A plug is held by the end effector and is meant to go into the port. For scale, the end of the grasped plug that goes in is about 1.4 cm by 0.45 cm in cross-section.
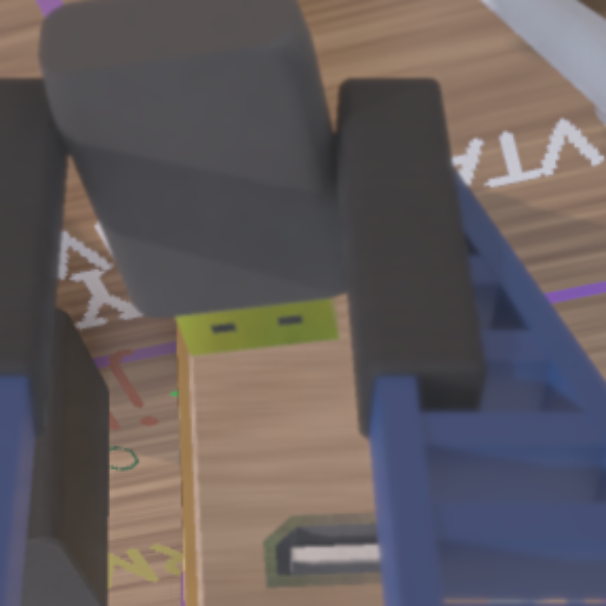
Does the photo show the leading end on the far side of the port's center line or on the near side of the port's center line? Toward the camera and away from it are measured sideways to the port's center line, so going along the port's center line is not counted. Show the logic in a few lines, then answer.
Leading end at (264, 328), port at (350, 548)
Gap along the axis ≈ 17.8 mm
Pushed straight in, it lands at (258, 427)
Its miss has a component of 108.7 px to the far side
Scale that way ≈ 9.14 px/mm
Offset = 108.7 / 9.14 = 11.9 mm
Answer: far side
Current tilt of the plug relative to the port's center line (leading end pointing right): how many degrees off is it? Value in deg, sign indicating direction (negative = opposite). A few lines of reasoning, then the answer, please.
Leading end at (264, 328)
30 mm back along its center line: (198, 125)
If it were straight, that would be at (276, 116)
The difference has a component of 76.1 px left
At about 12.44 px/mm, that's 76.1 / 12.44 = 6.1 mm
Its back end leans asin(6.1 / 30) = 12° that way, so its leading end points right
Answer: 12
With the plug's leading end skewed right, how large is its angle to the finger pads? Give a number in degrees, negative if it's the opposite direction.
12
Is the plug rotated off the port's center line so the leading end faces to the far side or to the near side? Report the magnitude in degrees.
2° to the far side
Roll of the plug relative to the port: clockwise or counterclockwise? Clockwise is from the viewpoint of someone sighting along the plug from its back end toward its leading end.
clockwise
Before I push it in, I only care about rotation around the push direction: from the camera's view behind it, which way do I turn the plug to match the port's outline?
Counterclockwise
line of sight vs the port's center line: 27°
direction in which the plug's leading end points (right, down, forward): [0.20, 0.67, 0.72]
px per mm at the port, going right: 10.5
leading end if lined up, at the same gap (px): (365, 454)
